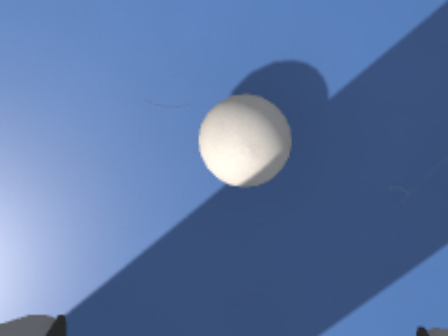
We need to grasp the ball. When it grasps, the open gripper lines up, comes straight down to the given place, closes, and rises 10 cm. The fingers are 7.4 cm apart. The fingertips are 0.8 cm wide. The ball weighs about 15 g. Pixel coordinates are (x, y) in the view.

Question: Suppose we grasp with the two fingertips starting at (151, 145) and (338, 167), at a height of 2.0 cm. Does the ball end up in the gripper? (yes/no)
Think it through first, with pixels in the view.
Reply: Way in: clear.
The fingers overlap it by 1.6 cm from their tips.
Width at the pads: 3.4 cm
Once gripped, the pads press on it about 15° from head-on.
Weight: about 15 g
Center of mass: (245, 140), 0.6 cm horizontally from the middle of where it's gripped
The pads can hold that.
Answer: yes
